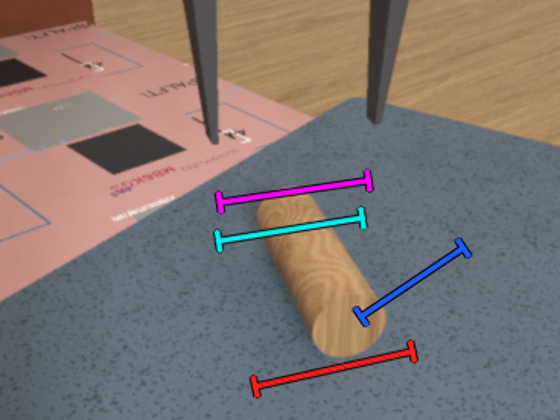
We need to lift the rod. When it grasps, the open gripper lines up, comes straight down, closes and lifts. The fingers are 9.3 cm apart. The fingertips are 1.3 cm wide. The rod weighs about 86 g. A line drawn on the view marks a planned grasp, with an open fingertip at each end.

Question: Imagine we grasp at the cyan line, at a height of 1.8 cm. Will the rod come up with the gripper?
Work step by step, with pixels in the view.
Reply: Open fingertips: (218, 241) and (362, 217)
Way in: clear.
The fingers overlap it by 2.1 cm from their tips.
Width at the pads: 3.9 cm
Once gripped, the pads press on it head-on.
Weight: about 86 g
Center of mass: (314, 265), 4.5 cm horizontally from the middle of where it's gripped
The pads can hold that.
Answer: Yes.
